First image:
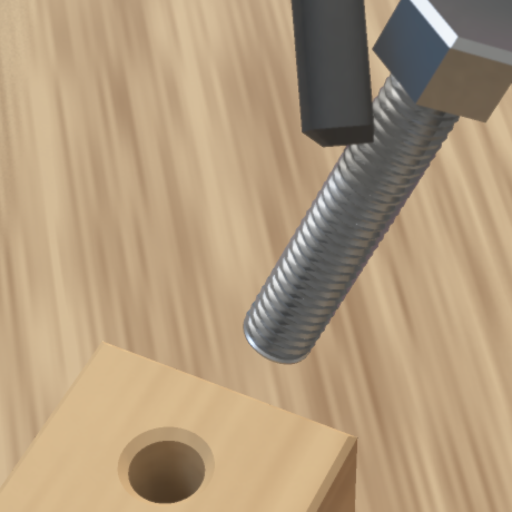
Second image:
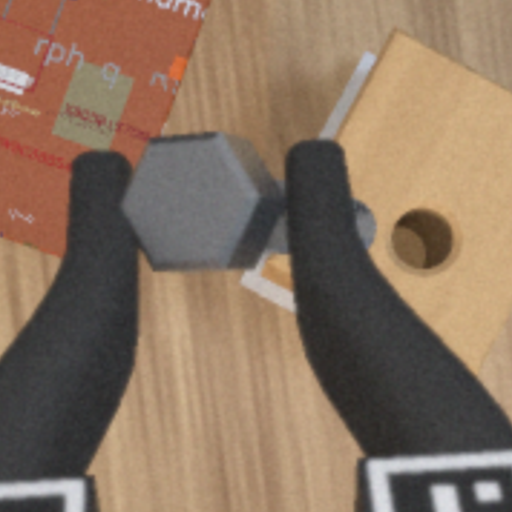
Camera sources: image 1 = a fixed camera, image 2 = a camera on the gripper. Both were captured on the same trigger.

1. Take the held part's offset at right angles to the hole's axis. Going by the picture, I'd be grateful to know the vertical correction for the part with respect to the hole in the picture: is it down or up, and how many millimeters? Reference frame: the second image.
Up, 1.1 mm
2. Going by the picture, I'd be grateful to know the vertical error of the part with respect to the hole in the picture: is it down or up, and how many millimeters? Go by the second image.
Down, 1.1 mm
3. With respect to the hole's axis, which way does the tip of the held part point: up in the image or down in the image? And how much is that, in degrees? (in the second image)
Up, 2.4 degrees
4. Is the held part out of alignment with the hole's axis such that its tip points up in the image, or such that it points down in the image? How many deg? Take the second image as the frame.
Up, 2.4 degrees
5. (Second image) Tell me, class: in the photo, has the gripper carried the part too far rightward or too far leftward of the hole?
It has carried it too far leftward.
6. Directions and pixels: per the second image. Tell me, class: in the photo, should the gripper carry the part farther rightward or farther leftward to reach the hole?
It should carry it farther rightward.
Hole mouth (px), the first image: (166, 466)
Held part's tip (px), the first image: (275, 337)
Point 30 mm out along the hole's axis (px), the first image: (155, 329)
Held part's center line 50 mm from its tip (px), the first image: (443, 65)
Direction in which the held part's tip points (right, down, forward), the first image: [-0.41, 0.68, 0.61]
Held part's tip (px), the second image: (347, 228)
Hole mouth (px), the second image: (423, 237)
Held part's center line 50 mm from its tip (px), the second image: (216, 206)
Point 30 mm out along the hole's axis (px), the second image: (452, 219)
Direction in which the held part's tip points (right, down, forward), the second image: [0.35, 0.01, 0.94]
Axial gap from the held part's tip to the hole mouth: 26.1 mm
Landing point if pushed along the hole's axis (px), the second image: (333, 243)
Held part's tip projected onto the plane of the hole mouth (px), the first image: (277, 454)
